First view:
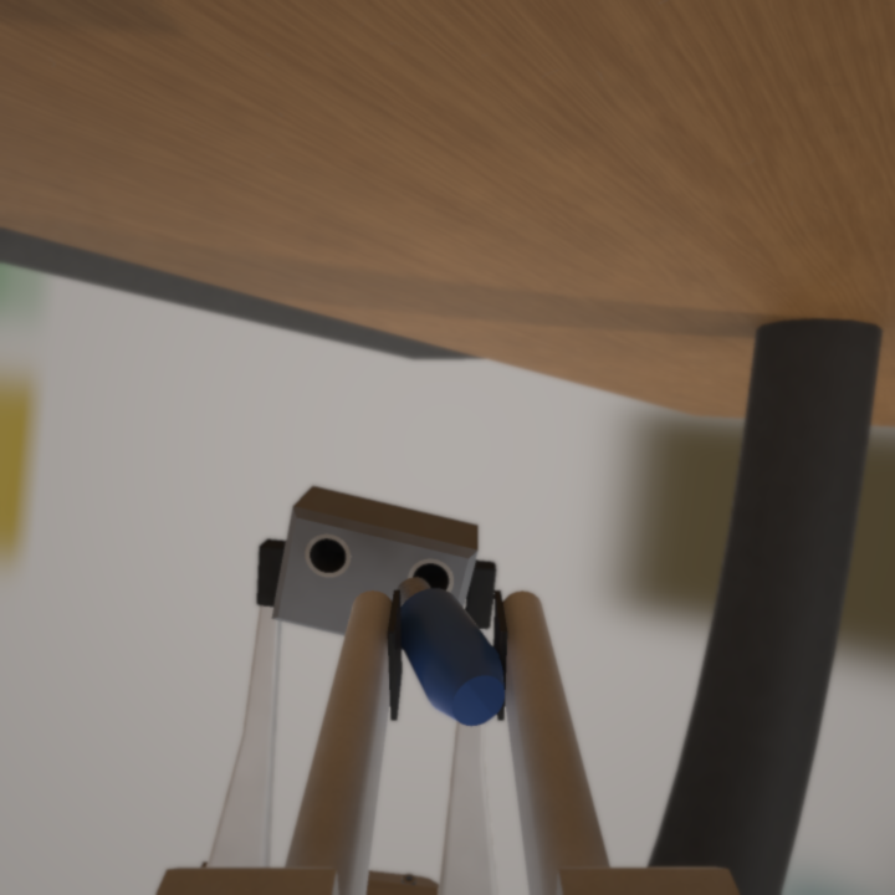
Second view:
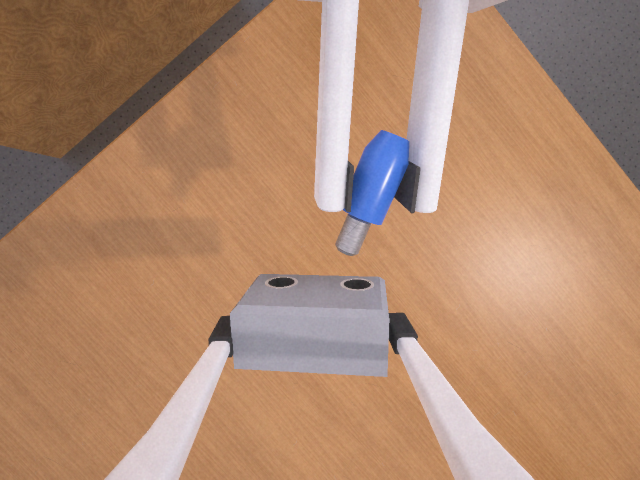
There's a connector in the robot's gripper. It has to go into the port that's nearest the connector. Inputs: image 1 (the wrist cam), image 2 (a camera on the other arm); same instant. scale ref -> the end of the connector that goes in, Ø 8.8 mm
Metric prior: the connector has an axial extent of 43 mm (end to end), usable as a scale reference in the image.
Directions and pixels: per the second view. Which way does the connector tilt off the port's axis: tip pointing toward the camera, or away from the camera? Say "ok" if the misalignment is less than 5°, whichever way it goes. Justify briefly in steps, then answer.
If it were straight, the connector would be seen about 73° from end-on
It's seen about 76° from end-on
Its tail end leans 76 - 73 = 3° away from the camera, so its tip points toward the camera
Final answer: ok
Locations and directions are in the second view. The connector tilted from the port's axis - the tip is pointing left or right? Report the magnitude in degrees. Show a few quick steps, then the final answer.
Tip at (345, 252)
30 mm back along its center line: (379, 171)
If it were straight, that would be at (345, 165)
The difference has a component of 34.5 px right
At about 3.02 px/mm, that's 34.5 / 3.02 = 11.4 mm
Its tail end leans asin(11.4 / 30) = 22° that way, so its tip points left
Final answer: Left, 22°
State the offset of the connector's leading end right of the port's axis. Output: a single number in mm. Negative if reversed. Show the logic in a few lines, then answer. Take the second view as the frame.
Tip at (345, 252), port at (357, 284)
Gap along the axis ≈ 11.5 mm
Pushed straight in, it lands at (345, 282)
Its miss has a component of 12.0 px left
Scale that way ≈ 2.81 px/mm
Offset = 12.0 / 2.81 = 4.3 mm
Final answer: -4.3
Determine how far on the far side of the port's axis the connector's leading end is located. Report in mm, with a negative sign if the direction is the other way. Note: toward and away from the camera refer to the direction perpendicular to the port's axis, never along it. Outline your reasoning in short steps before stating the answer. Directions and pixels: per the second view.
The second view: tip at (345, 252), port at (357, 284)
The first view: tip at (410, 591), port at (430, 580)
Let g be the gap along the axis, d the offset away from the second view's camera, and s the offset to the right in the second view
s ≈ -4.3 mm
In the second view it looks 11.2 mm out along the axis: 0.93 g + 0.36 d + 0.01 s = 11.2
In the first view it looks 3.5 mm out along the axis: 0.42 g - 0.91 d + 0.02 s = 3.5
Solving: g = 11.6 mm, d = 1.4 mm
Final answer: 1.4
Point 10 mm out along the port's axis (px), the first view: (427, 597)
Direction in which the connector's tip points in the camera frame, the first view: [-0.34, -0.24, 0.91]
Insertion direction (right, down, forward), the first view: [0.05, -0.21, 0.98]
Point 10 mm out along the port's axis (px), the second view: (357, 257)
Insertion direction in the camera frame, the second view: [0.01, 0.97, 0.26]
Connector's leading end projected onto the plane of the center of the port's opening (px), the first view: (415, 572)
